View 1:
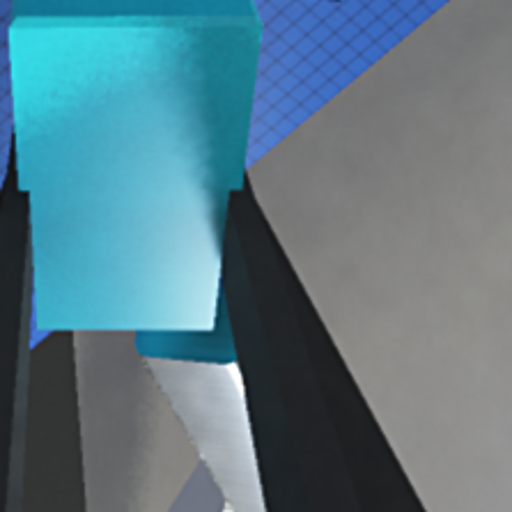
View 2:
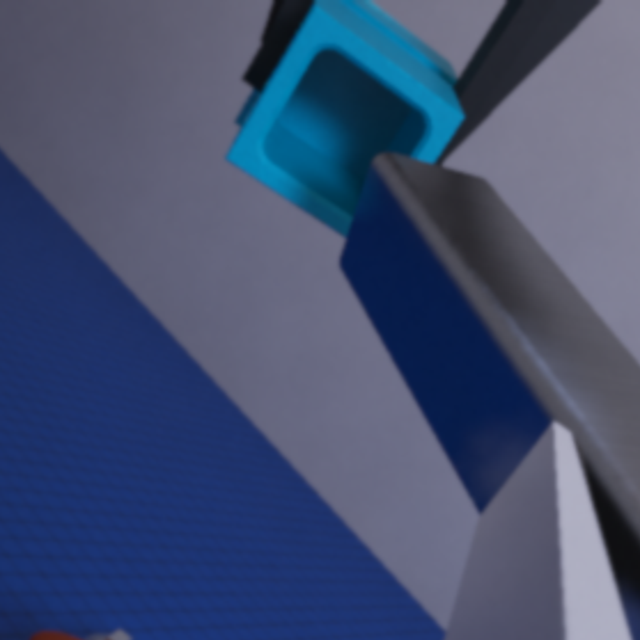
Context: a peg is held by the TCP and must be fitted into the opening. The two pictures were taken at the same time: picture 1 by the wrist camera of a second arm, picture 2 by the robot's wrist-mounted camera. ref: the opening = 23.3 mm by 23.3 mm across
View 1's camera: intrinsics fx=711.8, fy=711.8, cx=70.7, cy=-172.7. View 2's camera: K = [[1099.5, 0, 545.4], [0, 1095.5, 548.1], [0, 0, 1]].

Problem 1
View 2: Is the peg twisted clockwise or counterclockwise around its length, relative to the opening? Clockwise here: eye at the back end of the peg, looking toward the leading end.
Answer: counterclockwise
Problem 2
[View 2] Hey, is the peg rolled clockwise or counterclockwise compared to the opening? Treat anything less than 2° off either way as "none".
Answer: counterclockwise
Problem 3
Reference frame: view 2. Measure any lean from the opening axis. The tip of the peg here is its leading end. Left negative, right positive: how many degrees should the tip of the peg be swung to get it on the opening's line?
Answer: 15°
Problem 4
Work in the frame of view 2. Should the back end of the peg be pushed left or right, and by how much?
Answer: Left, 15°
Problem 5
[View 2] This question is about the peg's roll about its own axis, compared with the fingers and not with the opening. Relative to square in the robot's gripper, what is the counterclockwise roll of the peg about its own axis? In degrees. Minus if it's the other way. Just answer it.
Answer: 15
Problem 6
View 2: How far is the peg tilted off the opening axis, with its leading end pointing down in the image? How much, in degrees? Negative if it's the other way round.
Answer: -13
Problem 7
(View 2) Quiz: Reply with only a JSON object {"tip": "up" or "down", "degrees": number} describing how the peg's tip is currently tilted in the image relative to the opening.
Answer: {"tip": "up", "degrees": 13}
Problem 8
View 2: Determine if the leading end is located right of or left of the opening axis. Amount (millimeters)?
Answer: right, 11.4 mm
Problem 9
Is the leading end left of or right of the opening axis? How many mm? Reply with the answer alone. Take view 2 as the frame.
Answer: right, 11.4 mm
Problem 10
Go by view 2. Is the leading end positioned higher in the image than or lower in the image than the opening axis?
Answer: lower
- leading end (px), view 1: (191, 300)
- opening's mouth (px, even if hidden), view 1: (119, 246)
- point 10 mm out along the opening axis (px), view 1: (118, 278)
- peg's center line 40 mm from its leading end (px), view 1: (240, 395)
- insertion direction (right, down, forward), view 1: [-0.01, -0.91, -0.43]
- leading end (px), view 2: (415, 227)
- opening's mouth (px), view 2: (344, 138)
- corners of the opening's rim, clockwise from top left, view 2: (322, 40), (433, 122), (365, 227), (255, 153)
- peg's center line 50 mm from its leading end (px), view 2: (526, 387)
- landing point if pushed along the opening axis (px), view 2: (411, 198)
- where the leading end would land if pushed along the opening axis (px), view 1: (197, 236)
